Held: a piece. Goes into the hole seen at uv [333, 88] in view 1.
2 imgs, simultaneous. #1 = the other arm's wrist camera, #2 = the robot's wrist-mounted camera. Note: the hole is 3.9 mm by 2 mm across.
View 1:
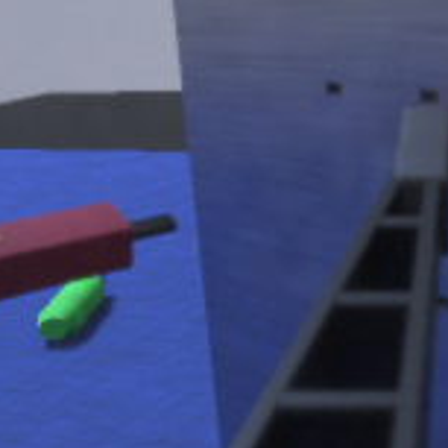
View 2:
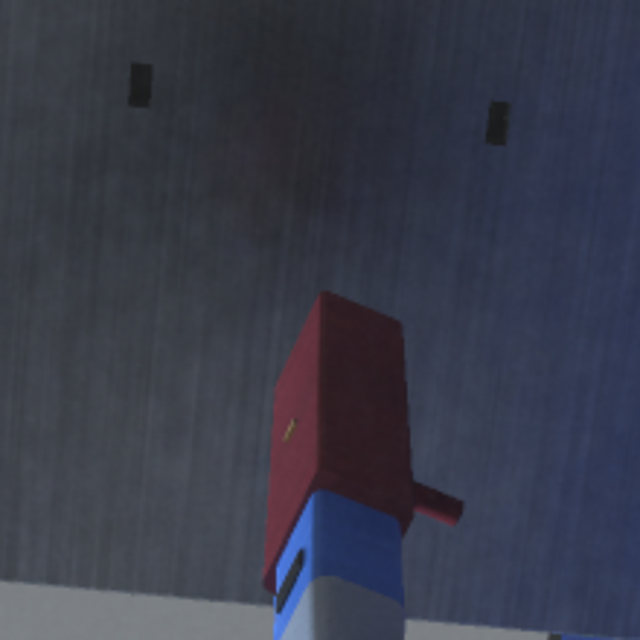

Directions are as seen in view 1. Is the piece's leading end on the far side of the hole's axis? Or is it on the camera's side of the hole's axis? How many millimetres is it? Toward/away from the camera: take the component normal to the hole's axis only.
17.4 mm to the far side
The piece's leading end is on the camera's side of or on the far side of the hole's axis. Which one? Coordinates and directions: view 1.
far side
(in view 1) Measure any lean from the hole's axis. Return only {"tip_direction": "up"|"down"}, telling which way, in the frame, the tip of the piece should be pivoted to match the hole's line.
{"tip_direction": "up"}
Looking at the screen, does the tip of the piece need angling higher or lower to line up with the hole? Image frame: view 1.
Higher
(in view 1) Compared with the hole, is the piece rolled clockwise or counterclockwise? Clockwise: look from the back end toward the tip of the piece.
clockwise
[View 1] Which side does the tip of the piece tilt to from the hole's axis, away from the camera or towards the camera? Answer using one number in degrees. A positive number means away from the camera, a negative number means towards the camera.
-6
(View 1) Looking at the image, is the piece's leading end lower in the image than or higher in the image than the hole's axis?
lower
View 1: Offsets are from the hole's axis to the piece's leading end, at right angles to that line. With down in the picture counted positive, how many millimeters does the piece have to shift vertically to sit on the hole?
-15.3 mm
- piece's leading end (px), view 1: (173, 222)
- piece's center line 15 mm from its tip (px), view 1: (79, 243)
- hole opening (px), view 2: (140, 85)
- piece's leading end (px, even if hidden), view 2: (338, 320)
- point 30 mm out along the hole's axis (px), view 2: (120, 147)
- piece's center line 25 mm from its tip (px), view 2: (338, 440)
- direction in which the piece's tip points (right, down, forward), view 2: [0.00, -0.44, 0.90]
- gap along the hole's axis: 24.1 mm
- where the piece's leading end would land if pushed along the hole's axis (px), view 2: (332, 254)
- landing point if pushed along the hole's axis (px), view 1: (294, 188)
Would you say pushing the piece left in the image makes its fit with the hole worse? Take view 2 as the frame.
No
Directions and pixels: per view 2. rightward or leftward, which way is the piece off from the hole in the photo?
rightward
